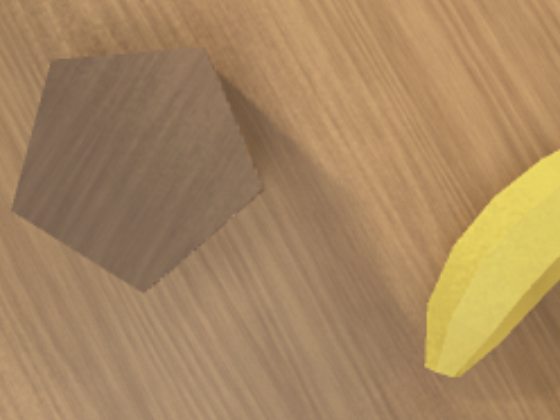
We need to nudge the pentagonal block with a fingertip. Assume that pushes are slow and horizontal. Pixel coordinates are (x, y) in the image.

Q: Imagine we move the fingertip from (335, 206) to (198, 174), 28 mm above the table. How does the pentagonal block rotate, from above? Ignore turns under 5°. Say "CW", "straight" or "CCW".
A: straight
